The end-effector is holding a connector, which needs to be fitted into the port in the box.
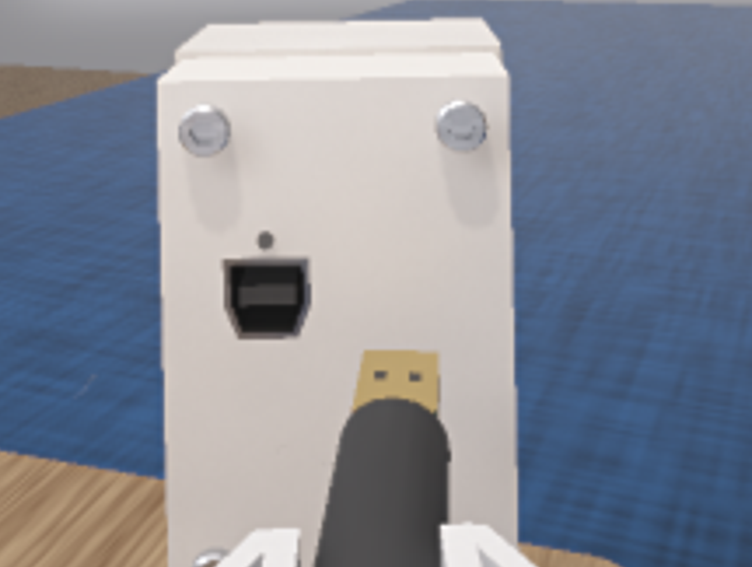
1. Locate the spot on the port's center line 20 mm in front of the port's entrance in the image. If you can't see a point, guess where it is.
[244, 380]

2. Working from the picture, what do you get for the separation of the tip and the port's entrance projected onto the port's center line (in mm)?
8 mm

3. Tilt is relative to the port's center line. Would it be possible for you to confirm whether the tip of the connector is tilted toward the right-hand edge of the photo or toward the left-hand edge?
It is tilted toward the right-hand edge.

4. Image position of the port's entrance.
[267, 298]

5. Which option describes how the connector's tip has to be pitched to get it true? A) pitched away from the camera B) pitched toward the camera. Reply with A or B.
A

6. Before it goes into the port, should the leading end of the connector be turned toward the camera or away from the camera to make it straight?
away

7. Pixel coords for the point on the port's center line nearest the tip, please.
[258, 328]

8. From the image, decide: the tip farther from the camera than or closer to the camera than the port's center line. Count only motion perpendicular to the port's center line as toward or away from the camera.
Farther

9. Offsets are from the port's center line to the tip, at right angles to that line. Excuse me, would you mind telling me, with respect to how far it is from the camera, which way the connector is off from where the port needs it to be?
Too far from the camera

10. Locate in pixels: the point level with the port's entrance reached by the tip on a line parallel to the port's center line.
[400, 348]

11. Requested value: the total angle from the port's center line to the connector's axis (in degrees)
5°
